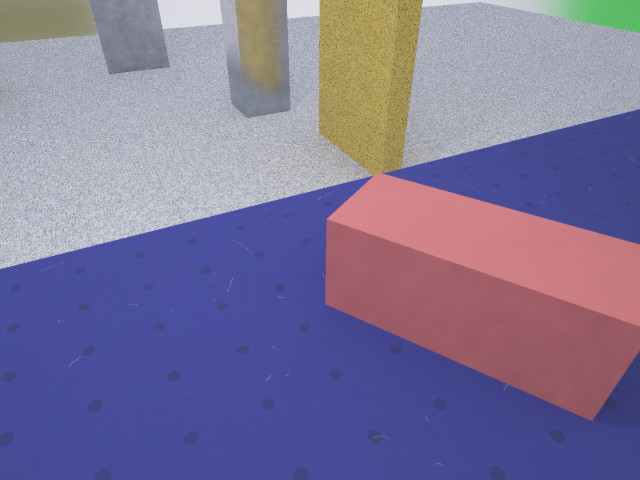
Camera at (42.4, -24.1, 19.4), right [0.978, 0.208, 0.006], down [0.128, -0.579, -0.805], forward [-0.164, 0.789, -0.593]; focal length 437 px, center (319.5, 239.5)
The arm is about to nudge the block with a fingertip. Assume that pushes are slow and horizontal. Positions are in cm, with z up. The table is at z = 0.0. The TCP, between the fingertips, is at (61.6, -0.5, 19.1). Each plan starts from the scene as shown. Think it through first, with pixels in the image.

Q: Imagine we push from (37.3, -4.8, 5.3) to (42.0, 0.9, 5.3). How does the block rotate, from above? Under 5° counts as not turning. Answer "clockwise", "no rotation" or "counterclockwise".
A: Center of mass: (469, 279)
Path: (301, 231) to (394, 191)
Looking along the push, its line passes 7.1 cm left of the center of mass.
Pushing on the left turns it clockwise.
Answer: clockwise

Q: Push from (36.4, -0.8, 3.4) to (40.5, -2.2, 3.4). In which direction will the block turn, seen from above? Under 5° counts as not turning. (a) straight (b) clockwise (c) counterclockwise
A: Center of mass: (469, 279)
Path: (303, 219) to (363, 240)
The line of the push goes through the center of mass.
That leaves almost no lever to turn it.
Answer: a
